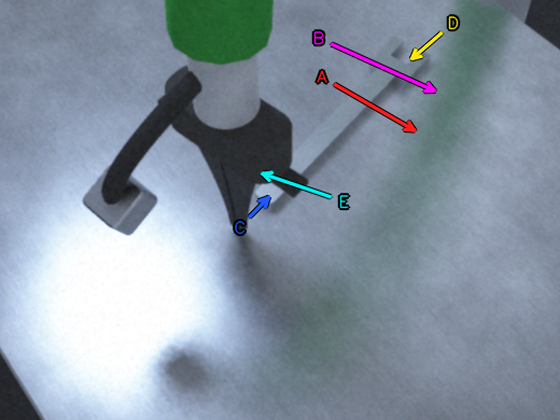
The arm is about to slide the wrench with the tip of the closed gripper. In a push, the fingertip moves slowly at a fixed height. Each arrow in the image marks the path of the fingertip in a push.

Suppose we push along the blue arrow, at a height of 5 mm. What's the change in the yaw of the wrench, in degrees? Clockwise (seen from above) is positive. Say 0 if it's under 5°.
0
